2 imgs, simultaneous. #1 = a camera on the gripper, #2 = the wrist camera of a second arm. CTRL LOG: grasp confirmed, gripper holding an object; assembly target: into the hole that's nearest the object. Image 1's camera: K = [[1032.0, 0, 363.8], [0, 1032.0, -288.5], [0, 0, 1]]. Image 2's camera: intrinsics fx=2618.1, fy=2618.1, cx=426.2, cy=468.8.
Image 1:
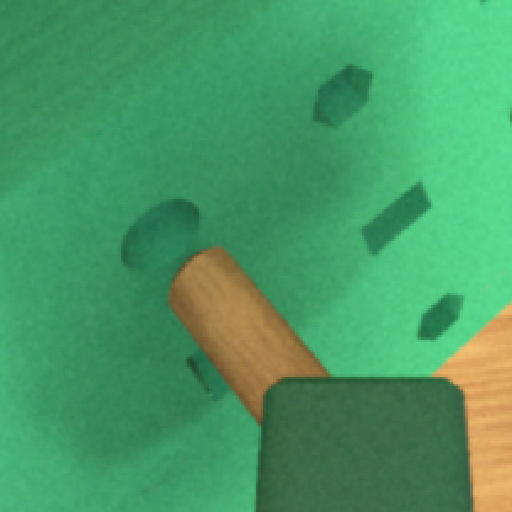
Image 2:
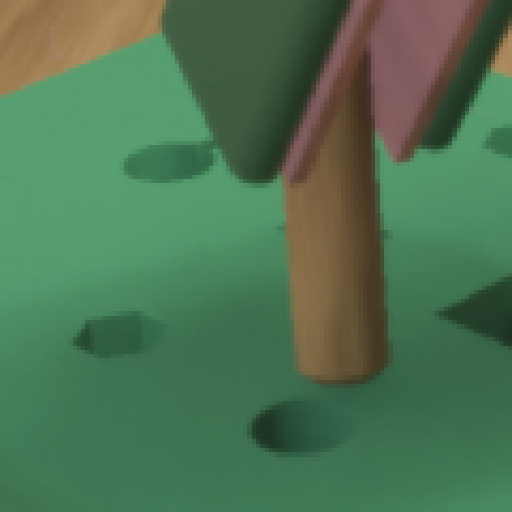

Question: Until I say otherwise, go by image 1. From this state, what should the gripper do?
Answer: Swing the object's back end 8° left and 7° toward the camera, pivoting on its tip. Move the object 1.2 mm left and 5.7 mm toward the camera. Then guide it straight in.
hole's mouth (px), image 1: (160, 235)
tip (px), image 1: (193, 271)
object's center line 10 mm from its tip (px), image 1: (247, 339)
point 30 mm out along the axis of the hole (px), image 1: (294, 485)
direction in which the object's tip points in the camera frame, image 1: [-0.67, -0.37, 0.64]
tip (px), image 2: (344, 374)
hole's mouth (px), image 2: (304, 426)
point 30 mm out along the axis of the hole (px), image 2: (273, 97)
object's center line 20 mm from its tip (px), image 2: (327, 146)
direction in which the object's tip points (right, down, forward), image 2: [0.06, 0.93, 0.36]
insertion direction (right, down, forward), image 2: [0.06, 0.85, 0.53]
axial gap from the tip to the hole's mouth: 2.1 mm
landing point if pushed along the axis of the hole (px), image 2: (346, 396)
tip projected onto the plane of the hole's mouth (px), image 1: (185, 257)
